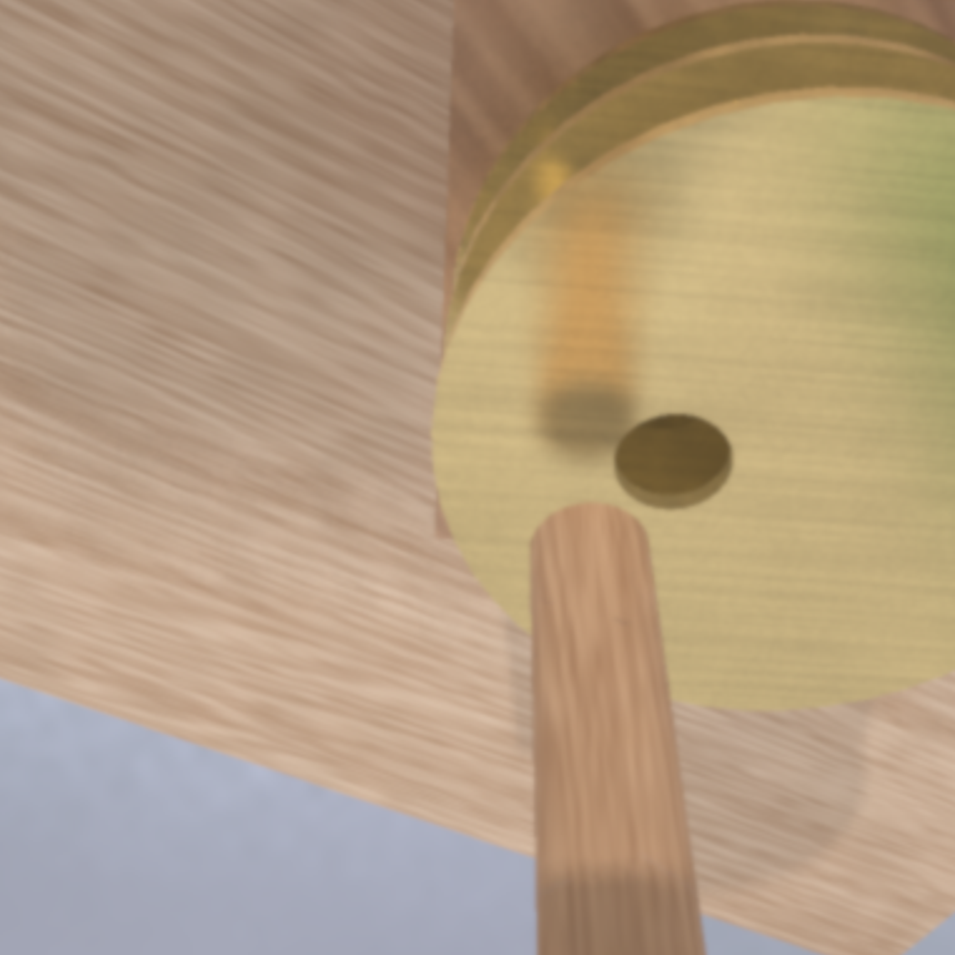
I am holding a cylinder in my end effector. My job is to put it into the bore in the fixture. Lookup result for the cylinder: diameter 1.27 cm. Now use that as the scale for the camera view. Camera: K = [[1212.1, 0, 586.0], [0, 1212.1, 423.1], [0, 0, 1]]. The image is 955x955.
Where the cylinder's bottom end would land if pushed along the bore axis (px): (587, 479)
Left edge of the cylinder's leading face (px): (540, 546)
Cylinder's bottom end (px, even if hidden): (588, 542)
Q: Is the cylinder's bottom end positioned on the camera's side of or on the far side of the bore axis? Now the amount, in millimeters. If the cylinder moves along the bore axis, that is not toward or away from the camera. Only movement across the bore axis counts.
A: Far side, 1 mm
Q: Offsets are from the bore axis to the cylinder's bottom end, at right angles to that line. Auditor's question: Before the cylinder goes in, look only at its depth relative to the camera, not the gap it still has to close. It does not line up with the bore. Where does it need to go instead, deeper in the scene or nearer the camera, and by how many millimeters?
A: Nearer the camera, 1 mm
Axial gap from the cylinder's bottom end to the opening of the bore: 11 mm
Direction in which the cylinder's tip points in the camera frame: [-0.05, -0.58, 0.82]
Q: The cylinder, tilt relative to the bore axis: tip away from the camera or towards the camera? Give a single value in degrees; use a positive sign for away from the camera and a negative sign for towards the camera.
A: -1
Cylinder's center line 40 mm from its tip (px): (614, 871)
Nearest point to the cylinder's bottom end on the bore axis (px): (681, 525)
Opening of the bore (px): (673, 462)
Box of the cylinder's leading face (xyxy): [540, 504, 637, 578]
